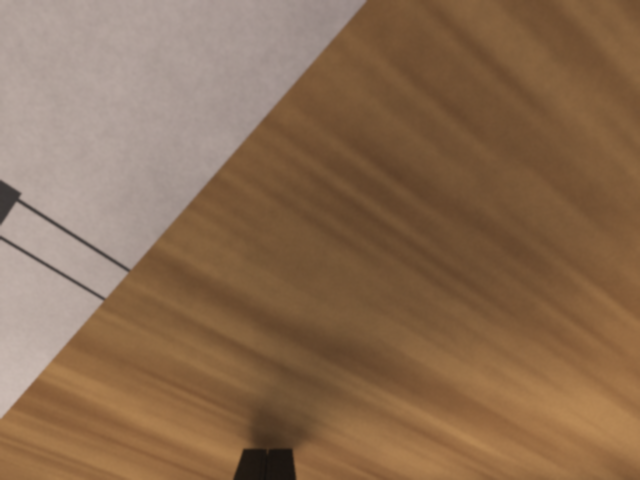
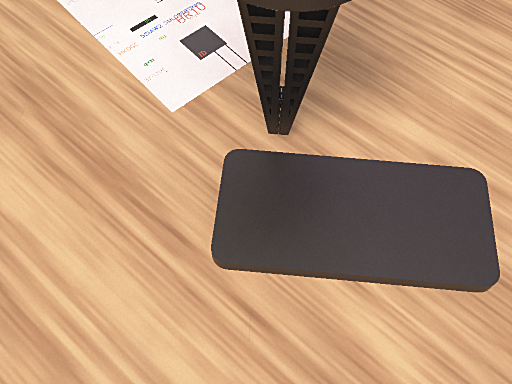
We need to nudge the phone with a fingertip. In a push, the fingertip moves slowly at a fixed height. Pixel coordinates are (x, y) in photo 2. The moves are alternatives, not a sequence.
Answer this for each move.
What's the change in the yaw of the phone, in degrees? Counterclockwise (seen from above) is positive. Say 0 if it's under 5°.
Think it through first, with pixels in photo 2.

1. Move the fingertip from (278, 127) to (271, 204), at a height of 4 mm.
Center of mass: (352, 216)
Looking along the push, its line passes 41 mm right of the center of mass.
Pushing on the right turns it counterclockwise.
Answer: 21

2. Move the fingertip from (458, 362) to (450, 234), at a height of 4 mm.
Center of mass: (352, 216)
Looking along the push, its line passes 48 mm right of the center of mass.
Pushing on the right turns it counterclockwise.
Answer: 19
